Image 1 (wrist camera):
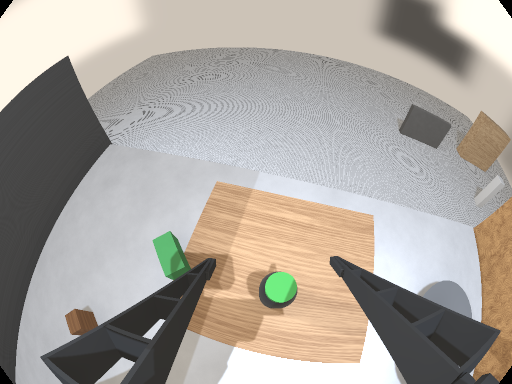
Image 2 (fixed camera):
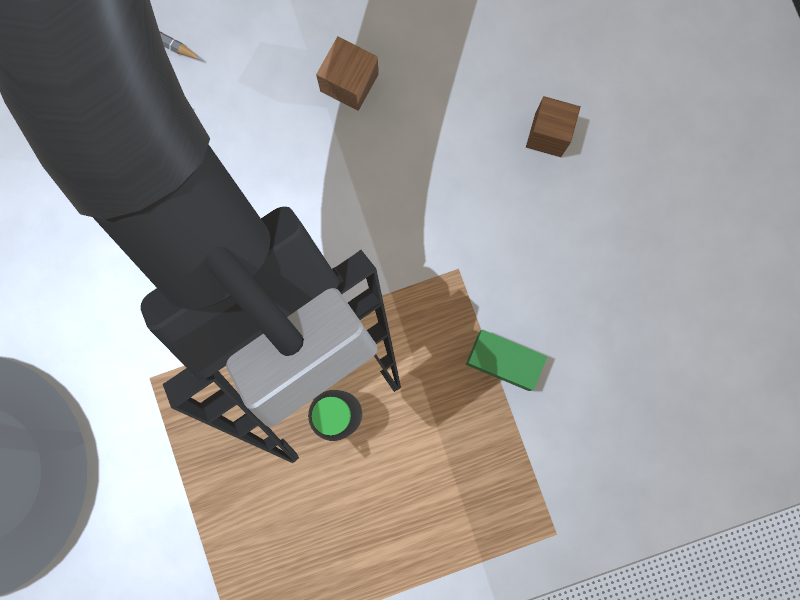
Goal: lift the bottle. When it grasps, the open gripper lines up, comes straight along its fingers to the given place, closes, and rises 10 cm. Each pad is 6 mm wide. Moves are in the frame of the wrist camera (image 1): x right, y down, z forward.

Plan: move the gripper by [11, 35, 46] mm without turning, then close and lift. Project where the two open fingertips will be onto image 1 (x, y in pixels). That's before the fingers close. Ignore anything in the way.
[239, 280] and [319, 277]

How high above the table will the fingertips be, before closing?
75 mm

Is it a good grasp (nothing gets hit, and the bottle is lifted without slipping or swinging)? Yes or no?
Yes
